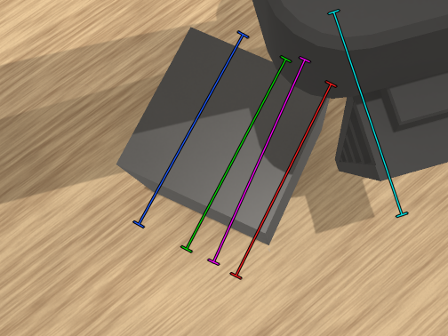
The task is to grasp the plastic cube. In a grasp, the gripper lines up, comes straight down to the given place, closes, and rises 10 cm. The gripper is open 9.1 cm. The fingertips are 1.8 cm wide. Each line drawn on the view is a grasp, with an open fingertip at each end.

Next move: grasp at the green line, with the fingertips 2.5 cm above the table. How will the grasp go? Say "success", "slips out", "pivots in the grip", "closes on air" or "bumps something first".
success
